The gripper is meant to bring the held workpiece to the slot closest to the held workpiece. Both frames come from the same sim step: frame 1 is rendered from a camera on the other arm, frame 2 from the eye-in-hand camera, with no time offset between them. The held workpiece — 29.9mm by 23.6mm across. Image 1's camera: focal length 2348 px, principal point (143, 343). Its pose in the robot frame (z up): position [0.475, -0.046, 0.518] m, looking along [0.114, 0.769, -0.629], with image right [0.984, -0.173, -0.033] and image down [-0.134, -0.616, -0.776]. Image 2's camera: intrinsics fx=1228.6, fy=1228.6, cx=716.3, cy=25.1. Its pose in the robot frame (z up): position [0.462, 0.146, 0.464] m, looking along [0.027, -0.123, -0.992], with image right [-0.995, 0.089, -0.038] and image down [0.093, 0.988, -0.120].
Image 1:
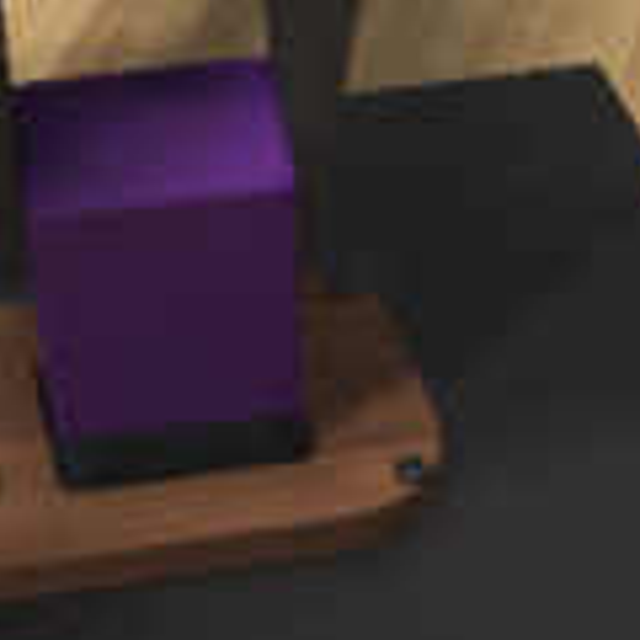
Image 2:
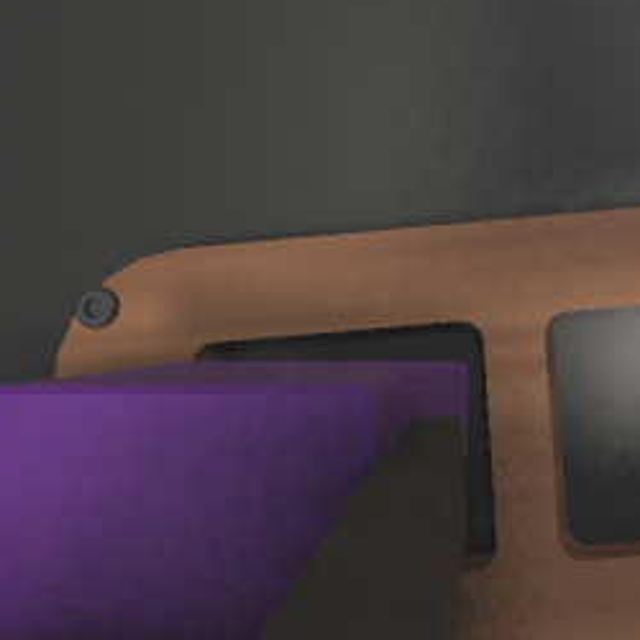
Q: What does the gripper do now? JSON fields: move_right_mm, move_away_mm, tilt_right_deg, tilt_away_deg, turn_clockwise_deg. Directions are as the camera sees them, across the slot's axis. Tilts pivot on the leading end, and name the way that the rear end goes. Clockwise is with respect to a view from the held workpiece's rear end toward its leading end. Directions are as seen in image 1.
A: {"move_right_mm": 0.0, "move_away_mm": -1.0, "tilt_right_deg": 2, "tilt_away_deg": 6, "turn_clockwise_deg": -5}
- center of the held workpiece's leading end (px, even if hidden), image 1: (169, 359)
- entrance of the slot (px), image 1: (171, 409)
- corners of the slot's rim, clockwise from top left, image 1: (29, 361), (276, 328), (322, 459), (58, 496)
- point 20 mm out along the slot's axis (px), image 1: (167, 280)
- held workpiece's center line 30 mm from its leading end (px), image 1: (153, 172)
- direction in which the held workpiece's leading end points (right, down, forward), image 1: [0.07, 0.71, 0.70]
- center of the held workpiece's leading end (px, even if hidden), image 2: (317, 480)
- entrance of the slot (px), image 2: (342, 454)
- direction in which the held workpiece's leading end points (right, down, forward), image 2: [-0.01, 0.21, 0.98]
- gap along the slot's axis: 7.1 mm
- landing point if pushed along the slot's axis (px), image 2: (341, 464)
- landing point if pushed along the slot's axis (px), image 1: (171, 403)
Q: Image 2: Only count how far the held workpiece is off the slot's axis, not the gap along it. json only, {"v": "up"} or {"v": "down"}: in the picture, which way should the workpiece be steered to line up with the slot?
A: {"v": "up"}
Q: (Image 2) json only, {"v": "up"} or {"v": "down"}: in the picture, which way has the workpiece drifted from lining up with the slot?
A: {"v": "down"}
